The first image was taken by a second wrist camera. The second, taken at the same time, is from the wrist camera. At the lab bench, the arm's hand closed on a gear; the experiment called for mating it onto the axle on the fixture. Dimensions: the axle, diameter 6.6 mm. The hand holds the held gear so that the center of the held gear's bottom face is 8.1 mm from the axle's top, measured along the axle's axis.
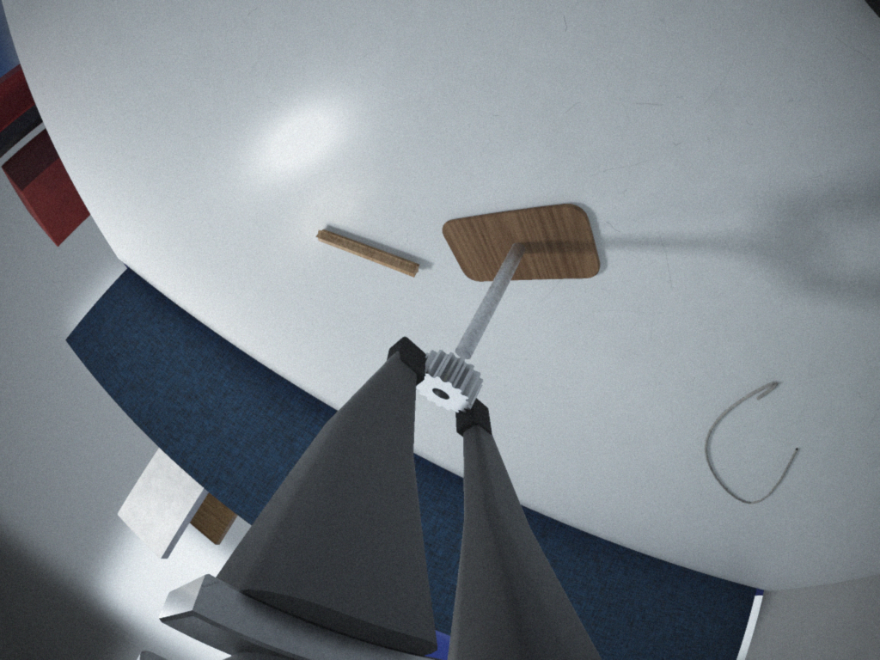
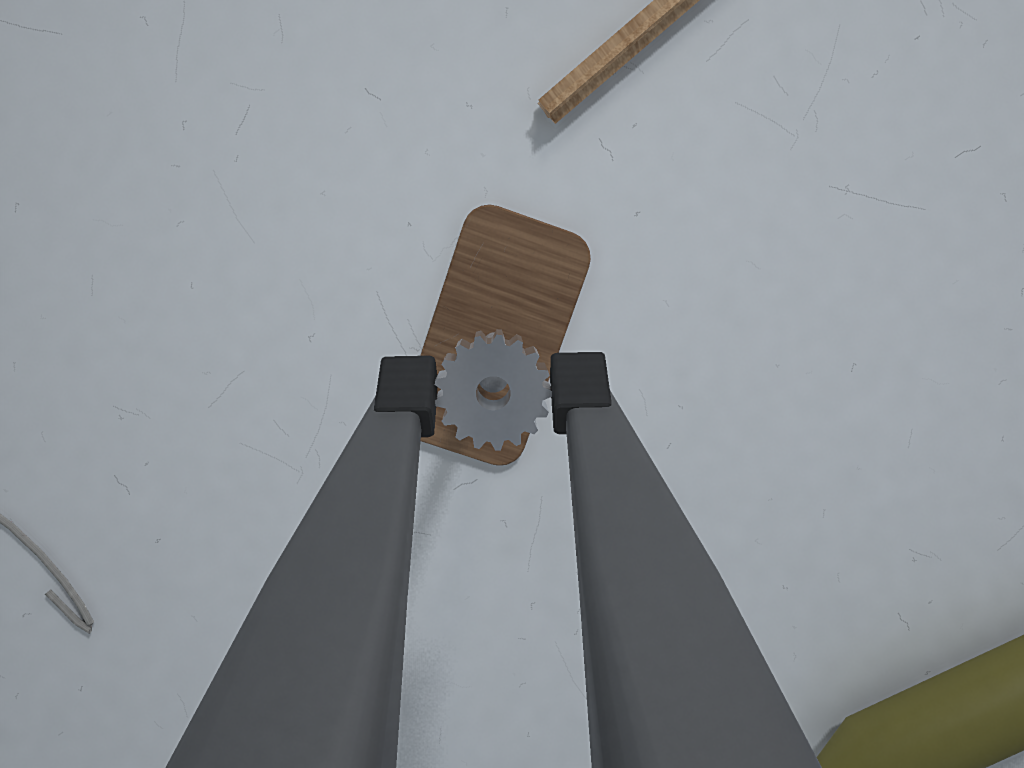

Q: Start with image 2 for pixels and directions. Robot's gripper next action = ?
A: It's lined up and straight, so guide it straight on.
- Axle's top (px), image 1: (462, 353)
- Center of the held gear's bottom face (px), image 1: (453, 370)
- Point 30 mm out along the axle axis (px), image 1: (425, 421)
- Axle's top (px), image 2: (493, 377)
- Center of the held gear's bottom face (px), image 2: (493, 384)
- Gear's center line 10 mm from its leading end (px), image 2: (493, 392)
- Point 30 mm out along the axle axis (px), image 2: (492, 404)
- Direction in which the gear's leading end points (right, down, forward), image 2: [-0.02, -0.17, 0.98]
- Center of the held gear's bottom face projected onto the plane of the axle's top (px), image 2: (493, 378)
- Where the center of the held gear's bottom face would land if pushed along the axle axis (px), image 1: (462, 353)
